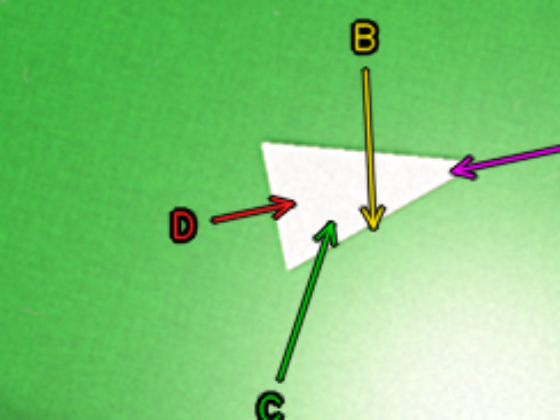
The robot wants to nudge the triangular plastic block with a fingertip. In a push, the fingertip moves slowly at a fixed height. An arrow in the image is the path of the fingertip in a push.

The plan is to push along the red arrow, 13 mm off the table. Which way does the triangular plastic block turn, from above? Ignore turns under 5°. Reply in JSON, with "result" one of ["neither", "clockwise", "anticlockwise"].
{"result": "neither"}
